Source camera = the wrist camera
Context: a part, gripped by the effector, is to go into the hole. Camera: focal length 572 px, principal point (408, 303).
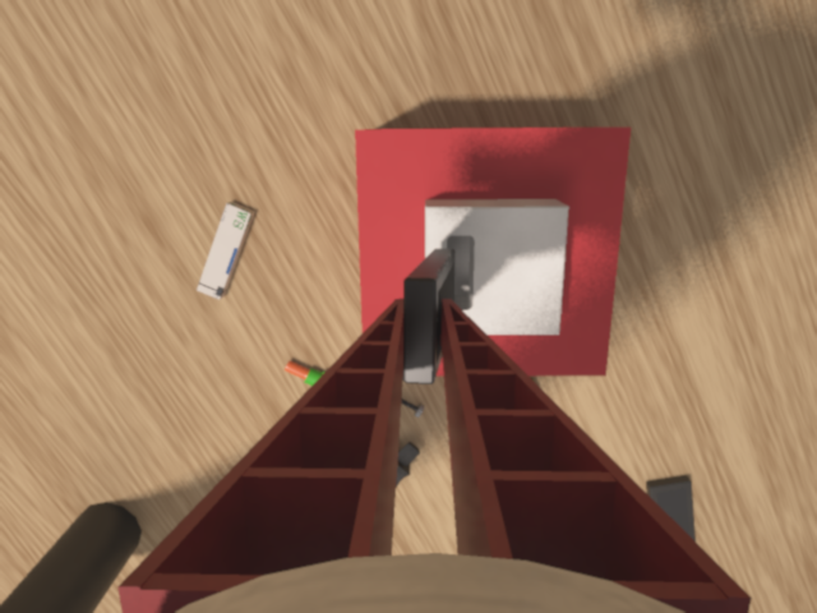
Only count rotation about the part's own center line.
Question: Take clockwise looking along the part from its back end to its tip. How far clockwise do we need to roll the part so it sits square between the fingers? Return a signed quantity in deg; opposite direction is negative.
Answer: -0.4
